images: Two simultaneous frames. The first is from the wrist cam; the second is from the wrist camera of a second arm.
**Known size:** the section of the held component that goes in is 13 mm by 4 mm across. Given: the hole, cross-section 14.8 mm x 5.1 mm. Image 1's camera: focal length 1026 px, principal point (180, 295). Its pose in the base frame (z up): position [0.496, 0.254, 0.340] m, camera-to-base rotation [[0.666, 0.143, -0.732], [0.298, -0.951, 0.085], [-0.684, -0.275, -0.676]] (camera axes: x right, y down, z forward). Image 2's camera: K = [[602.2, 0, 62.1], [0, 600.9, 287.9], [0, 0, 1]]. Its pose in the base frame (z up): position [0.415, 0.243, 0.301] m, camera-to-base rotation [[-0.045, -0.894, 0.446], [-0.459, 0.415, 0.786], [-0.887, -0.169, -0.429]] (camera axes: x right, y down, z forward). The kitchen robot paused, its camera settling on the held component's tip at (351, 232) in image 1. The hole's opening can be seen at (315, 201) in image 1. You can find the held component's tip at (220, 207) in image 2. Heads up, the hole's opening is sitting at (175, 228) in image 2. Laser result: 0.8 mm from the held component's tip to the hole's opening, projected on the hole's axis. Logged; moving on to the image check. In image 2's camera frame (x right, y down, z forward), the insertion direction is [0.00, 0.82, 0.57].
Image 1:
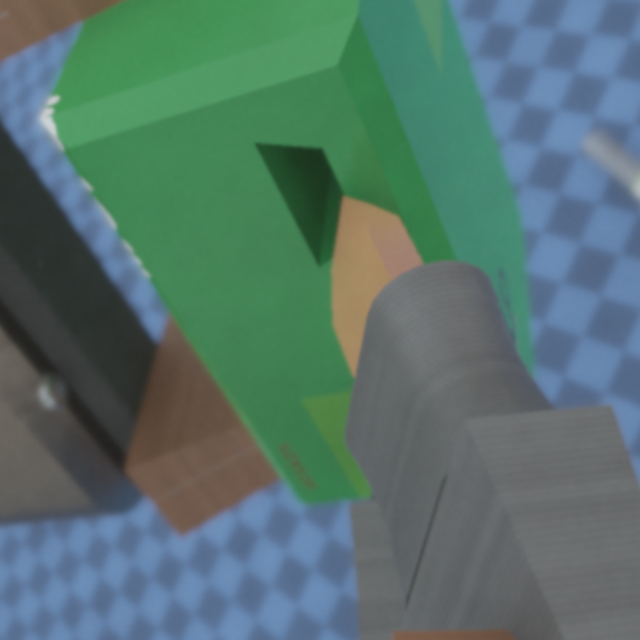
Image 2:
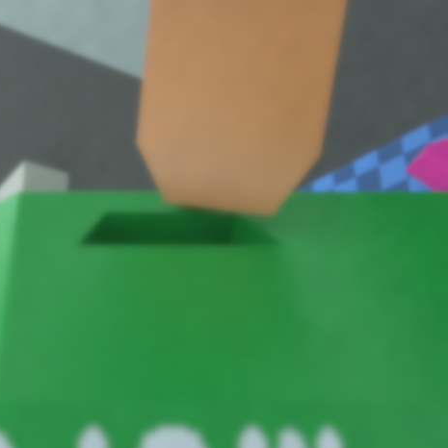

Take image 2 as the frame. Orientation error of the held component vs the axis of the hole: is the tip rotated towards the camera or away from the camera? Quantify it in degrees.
towards, 20°

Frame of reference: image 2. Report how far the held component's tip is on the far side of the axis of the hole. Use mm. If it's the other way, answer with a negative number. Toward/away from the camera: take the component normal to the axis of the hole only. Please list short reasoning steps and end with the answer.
Image 2: tip at (220, 207), hole at (175, 228)
Image 1: tip at (351, 232), hole at (315, 201)
Let g be the gap along the axis, d the offset away from image 2's camera, and s the offset to the right in image 2
s ≈ 3.0 mm
In image 2 it looks 1.9 mm out along the axis: 0.88 g + 0.47 d - 0.02 s = 1.9
In image 1 it looks 3.3 mm across the axis (right is positive): 0.98 d + 0.22 s = 3.3
Solving: g = 0.8 mm, d = 2.7 mm
Answer: 2.7

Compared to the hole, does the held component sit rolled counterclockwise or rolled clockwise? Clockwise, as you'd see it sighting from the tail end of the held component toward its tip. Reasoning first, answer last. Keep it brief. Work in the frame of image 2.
Across its tip, its midline runs from (171, 201) to (273, 213)
Matched to the hole, that would run from (169, 203) to (271, 210)
So it's rolled about 28° clockwise
Answer: clockwise

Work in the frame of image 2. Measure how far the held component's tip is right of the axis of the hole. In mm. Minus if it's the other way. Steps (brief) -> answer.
Tip at (220, 207), hole at (175, 228)
Gap along the axis ≈ 0.8 mm
Pushed straight in, it lands at (219, 216)
Its miss has a component of 41.0 px right
Scale that way ≈ 13.49 px/mm
Offset = 41.0 / 13.49 = 3.0 mm
Answer: 3.0

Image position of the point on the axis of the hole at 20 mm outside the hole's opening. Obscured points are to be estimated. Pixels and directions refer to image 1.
(292, 382)

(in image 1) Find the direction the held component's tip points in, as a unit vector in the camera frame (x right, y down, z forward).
[-0.16, -0.65, 0.74]

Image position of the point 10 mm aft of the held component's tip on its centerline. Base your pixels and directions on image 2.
(239, 68)

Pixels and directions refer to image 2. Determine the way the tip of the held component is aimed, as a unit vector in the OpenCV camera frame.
[-0.06, 0.96, 0.26]

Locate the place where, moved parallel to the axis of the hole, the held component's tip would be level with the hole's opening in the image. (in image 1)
(351, 226)

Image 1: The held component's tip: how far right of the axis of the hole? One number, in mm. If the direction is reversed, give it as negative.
3.2

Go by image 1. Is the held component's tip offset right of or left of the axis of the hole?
right
